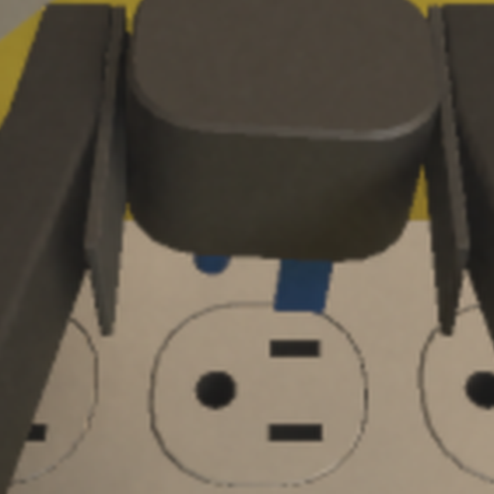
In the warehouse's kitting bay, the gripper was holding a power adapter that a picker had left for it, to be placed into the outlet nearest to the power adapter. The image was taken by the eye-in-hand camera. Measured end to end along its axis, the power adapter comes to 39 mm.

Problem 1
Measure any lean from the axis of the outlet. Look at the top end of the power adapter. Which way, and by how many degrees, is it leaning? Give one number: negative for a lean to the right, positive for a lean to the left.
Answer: -5°
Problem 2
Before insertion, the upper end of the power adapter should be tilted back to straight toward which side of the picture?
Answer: Left
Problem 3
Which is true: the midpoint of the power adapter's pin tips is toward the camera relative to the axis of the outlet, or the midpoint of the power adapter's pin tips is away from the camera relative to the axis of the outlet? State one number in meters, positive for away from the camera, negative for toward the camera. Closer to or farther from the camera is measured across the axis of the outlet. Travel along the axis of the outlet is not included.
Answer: +0.0040
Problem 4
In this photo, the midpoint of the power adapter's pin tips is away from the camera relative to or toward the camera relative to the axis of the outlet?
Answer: away
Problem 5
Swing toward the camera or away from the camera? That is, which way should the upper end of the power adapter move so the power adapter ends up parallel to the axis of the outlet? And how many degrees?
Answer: toward, 2 degrees
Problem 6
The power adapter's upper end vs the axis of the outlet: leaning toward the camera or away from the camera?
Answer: away
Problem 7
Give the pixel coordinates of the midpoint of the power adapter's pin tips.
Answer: (257, 263)
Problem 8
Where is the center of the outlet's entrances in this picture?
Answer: (258, 389)
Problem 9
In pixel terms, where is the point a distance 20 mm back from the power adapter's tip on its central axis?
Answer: (270, 163)
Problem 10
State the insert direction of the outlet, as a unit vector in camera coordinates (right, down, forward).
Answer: [0.00, 0.70, 0.71]
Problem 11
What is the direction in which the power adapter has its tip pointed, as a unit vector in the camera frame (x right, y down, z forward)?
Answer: [-0.09, 0.72, 0.69]
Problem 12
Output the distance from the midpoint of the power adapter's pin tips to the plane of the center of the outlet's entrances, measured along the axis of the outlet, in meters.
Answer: 0.0251 m
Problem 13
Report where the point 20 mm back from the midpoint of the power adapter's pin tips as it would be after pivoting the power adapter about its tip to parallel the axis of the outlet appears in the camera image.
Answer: (255, 167)
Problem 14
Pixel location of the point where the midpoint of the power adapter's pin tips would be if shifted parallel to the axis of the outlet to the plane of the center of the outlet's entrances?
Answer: (259, 363)
